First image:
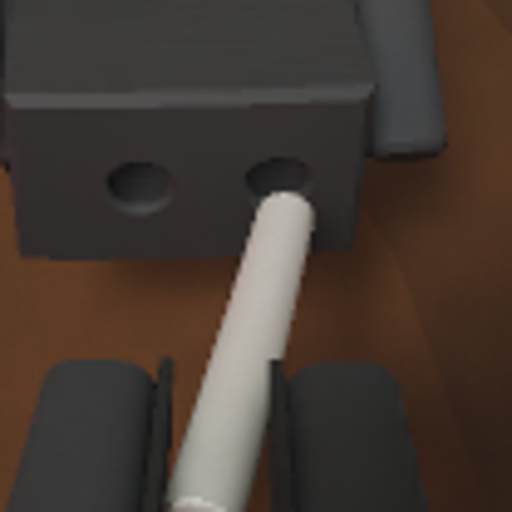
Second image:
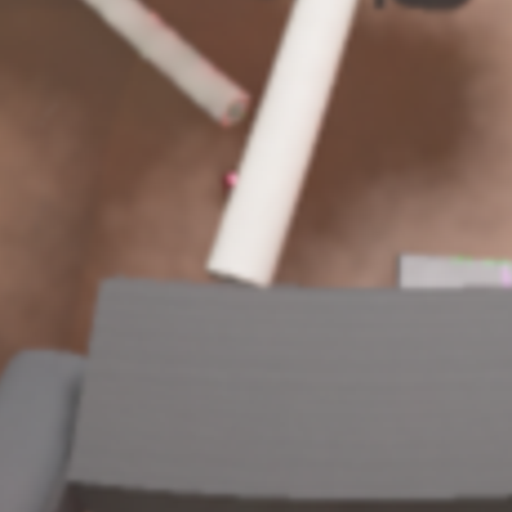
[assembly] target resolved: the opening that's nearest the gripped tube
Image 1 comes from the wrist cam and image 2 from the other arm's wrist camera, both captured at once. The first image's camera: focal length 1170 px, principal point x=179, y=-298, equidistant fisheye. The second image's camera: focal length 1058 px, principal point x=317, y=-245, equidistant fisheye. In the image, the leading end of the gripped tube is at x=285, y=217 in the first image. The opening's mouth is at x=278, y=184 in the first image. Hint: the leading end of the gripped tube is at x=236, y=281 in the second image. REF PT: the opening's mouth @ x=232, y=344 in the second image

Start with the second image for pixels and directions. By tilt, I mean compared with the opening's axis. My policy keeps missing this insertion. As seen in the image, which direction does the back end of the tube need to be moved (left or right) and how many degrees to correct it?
Left, 13 degrees
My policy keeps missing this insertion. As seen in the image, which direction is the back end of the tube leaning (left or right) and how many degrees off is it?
Right, 13 degrees
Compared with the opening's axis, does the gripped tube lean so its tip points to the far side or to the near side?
far side
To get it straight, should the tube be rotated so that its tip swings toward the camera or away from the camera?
Toward the camera
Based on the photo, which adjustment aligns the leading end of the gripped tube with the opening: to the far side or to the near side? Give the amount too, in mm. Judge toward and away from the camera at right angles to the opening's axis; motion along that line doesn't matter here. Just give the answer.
far side, 1.4 mm
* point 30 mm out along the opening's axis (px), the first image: x=301, y=324
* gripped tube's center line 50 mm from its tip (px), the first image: x=230, y=417
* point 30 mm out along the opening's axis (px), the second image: x=248, y=166
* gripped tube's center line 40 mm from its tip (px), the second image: x=316, y=34
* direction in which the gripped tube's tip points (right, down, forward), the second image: [-0.27, 0.72, -0.64]
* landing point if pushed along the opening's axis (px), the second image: x=231, y=339
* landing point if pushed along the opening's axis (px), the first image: x=278, y=177
